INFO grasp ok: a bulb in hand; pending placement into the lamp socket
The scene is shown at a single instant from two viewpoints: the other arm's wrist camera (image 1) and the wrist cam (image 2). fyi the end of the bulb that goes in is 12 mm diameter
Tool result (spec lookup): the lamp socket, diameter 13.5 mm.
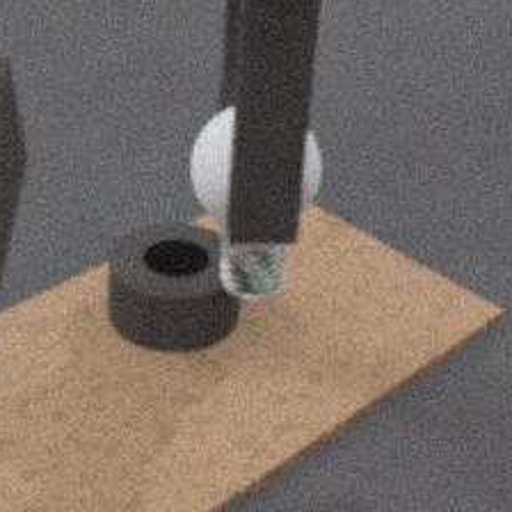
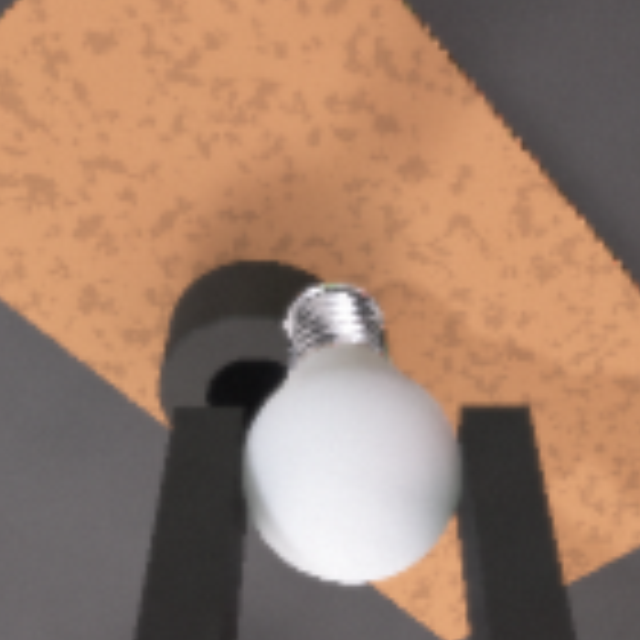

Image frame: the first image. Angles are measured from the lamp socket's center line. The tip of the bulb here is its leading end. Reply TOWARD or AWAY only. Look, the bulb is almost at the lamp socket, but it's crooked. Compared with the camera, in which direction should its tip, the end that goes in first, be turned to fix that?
TOWARD
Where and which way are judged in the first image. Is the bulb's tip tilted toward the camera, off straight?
No.
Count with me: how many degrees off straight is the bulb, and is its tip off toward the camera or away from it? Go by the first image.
4 degrees, away from the camera.
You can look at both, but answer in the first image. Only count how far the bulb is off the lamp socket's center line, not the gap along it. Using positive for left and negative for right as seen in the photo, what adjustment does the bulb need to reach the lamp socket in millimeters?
+14.9 mm
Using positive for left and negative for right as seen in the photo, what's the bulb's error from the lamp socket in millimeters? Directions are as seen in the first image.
-14.9 mm
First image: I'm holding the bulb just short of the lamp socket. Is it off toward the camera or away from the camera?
It's off toward the camera.
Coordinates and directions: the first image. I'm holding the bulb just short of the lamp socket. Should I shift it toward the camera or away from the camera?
I should shift it away from the camera.
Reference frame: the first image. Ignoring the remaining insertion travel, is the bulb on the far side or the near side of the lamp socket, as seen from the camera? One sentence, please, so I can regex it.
It is on the near side.
